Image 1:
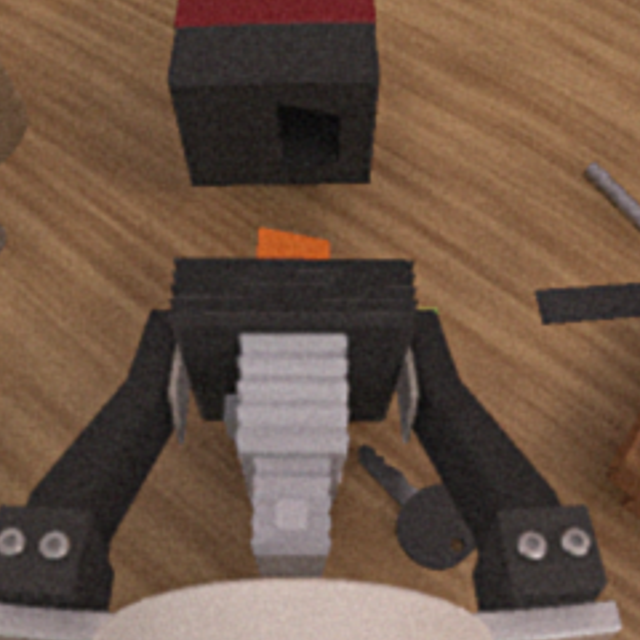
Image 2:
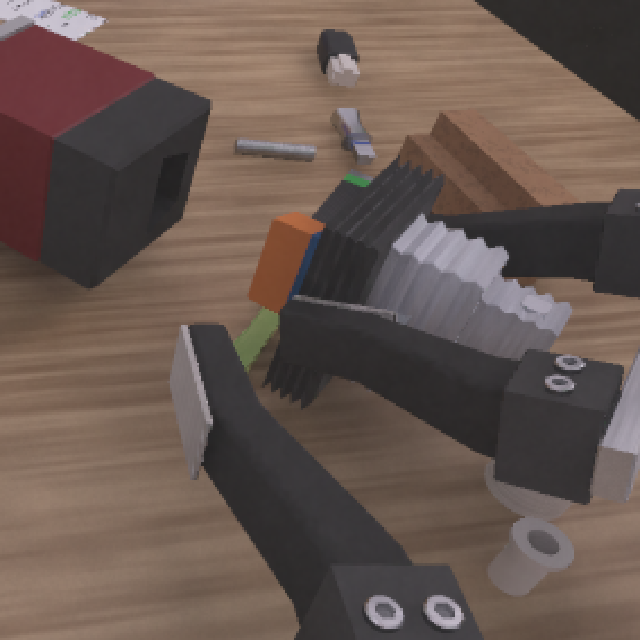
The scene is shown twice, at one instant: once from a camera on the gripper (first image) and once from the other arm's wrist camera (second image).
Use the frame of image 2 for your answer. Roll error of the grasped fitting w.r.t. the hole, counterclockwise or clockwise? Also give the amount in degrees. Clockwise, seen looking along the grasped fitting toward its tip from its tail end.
1.5 deg clockwise

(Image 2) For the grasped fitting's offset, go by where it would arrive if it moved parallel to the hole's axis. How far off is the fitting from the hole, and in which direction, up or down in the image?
2.3 mm down

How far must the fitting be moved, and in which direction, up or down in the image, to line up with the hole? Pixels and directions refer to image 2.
2.3 mm up

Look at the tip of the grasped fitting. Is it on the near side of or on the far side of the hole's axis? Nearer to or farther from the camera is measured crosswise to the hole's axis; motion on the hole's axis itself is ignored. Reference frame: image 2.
Near side

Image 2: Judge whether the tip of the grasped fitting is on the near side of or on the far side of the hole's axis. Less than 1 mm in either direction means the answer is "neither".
Near side

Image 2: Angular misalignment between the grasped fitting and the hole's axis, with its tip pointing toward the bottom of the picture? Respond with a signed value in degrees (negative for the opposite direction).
+1.0
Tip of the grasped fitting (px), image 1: x=294, y=260
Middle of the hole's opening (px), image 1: x=309, y=139
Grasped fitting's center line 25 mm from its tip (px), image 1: x=293, y=353
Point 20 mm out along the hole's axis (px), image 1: x=309, y=198
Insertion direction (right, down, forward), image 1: [0.00, -0.89, 0.45]
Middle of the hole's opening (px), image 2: x=168, y=188
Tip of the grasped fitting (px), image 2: x=272, y=247
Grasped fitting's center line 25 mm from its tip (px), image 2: x=352, y=285
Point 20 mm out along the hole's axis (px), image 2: x=223, y=215
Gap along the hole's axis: 38.6 mm
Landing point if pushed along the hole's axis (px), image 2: x=161, y=193
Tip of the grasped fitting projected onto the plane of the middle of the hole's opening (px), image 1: x=295, y=140

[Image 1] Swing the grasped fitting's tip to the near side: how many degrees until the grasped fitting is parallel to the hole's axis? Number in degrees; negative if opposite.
+1.4

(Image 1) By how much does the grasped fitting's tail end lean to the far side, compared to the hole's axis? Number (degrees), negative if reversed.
-1.4
